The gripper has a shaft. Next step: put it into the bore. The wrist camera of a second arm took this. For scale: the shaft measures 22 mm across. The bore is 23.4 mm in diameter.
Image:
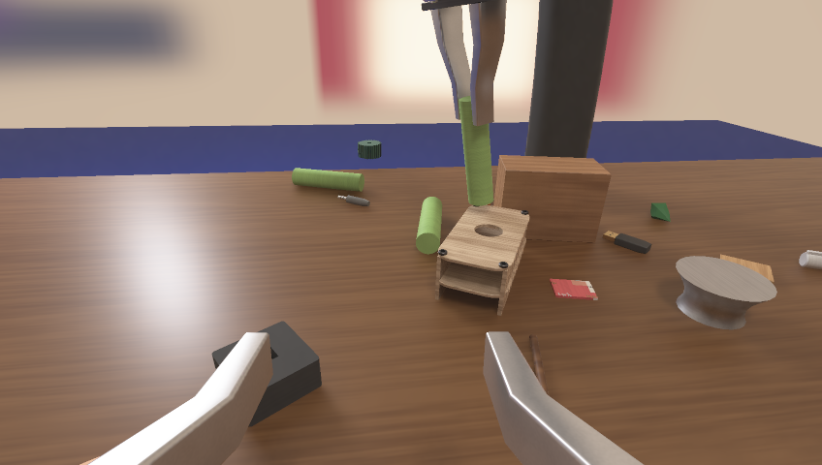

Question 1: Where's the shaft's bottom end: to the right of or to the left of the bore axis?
Left
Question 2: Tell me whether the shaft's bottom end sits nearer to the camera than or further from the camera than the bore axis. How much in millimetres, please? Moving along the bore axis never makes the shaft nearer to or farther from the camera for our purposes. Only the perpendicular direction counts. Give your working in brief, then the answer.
Lower end at [481, 200], bore at [488, 230]
Gap along the axis ≈ 10.1 mm
Pushed straight in, it lands at [480, 210]
Its miss has a component of 18.4 px further from the camera
Scale that way ≈ 0.48 px/mm
Offset = 18.4 / 0.48 = 38.3 mm
Answer: 38.3 mm further
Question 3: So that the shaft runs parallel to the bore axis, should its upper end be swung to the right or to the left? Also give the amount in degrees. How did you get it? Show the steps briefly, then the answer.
Lower end at [481, 200]
50 mm back along its center line: [476, 145]
If it were straight, that would be at [486, 144]
The difference has a component of 9.6 px to the left
At about 1.22 px/mm, that's 9.6 / 1.22 = 7.9 mm
Its upper end leans asin(7.9 / 50) = 9° that way, so its lower end points to the right
Answer: 9° right
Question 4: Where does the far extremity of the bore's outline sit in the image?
[489, 224]
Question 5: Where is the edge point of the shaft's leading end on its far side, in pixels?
[481, 195]
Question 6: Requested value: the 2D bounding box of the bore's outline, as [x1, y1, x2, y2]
[474, 224, 503, 236]
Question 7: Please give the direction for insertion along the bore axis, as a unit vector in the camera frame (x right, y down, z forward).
[-0.02, 0.89, 0.45]
